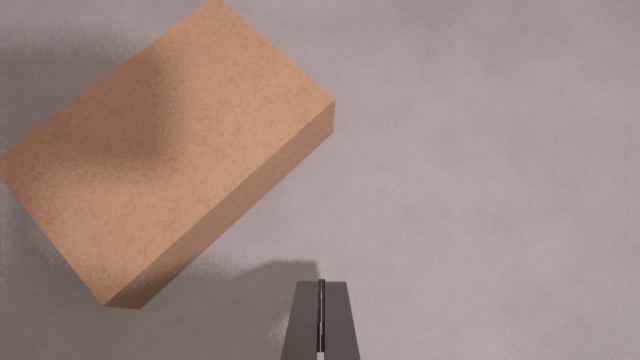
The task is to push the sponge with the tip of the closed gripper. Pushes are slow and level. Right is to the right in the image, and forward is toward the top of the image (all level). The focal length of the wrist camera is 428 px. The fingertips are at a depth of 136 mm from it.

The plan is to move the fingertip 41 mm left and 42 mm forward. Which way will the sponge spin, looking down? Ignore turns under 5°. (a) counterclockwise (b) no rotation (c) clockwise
b

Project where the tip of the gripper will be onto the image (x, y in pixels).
(204, 169)

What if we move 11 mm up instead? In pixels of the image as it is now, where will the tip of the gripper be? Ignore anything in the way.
(321, 289)

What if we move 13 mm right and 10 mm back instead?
(364, 327)
